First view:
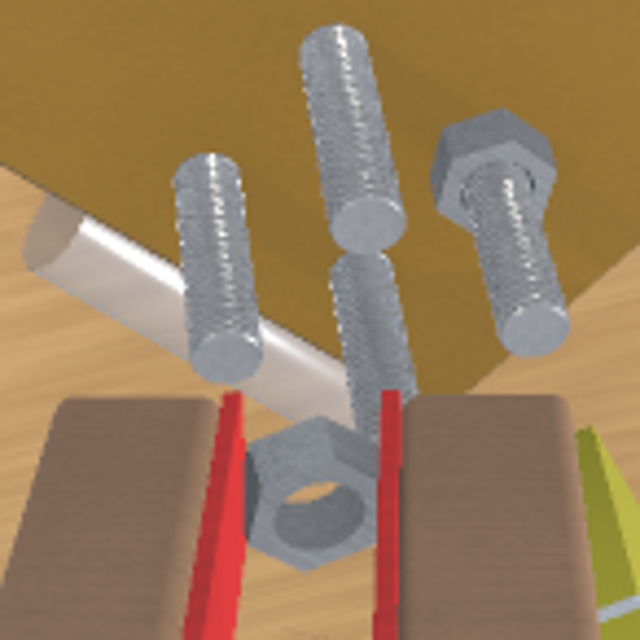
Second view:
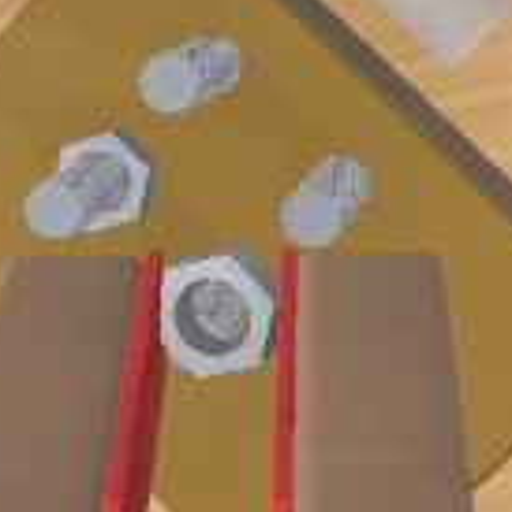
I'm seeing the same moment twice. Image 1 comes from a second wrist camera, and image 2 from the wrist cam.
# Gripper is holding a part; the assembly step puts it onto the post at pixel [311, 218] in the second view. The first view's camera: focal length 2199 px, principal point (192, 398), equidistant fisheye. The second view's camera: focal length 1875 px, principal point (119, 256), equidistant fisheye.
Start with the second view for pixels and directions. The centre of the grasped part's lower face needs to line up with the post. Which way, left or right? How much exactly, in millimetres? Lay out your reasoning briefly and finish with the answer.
Leading end at (229, 302), post at (311, 218)
Gap along the axis ≈ 17.4 mm
Pushed straight on, it lands at (262, 264)
Its miss has a component of 48.4 px left
Scale that way ≈ 10.59 px/mm
Offset = 48.4 / 10.59 = 4.6 mm
Answer: right, 4.6 mm
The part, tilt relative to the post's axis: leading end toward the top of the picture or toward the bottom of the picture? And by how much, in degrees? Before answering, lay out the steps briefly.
Leading end at (229, 302)
10 mm back along its center line: (194, 331)
If it were straight, that would be at (207, 328)
The difference has a component of 4.0 px toward the bottom of the picture
At about 12.11 px/mm, that's 4.0 / 12.11 = 0.3 mm
Its back end leans asin(0.3 / 10) = 2° that way, so its leading end points toward the top of the picture
Answer: up, 2°
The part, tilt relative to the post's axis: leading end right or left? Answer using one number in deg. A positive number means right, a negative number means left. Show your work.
Leading end at (229, 302)
10 mm back along its center line: (194, 331)
If it were straight, that would be at (207, 328)
The difference has a component of 13.3 px left
At about 12.3 px/mm, that's 13.3 / 12.3 = 1.1 mm
Its back end leans asin(1.1 / 10) = 6° that way, so its leading end points right
Answer: 6
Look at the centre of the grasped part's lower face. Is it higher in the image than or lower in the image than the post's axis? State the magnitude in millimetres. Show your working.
Leading end at (229, 302), post at (311, 218)
Gap along the axis ≈ 17.4 mm
Pushed straight on, it lands at (262, 264)
Its miss has a component of 48.8 px toward the bottom of the picture
Scale that way ≈ 10.46 px/mm
Offset = 48.8 / 10.46 = 4.7 mm
Answer: lower, 4.7 mm
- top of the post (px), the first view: (227, 359)
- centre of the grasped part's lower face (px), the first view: (305, 469)
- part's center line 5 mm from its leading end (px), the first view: (319, 516)
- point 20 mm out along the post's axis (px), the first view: (247, 543)
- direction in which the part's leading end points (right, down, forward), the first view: [-0.17, -0.65, 0.74]
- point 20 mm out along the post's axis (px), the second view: (279, 257)
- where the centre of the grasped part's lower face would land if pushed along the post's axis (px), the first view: (282, 311)
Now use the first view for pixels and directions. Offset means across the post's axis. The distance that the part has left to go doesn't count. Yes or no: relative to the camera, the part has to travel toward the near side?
No
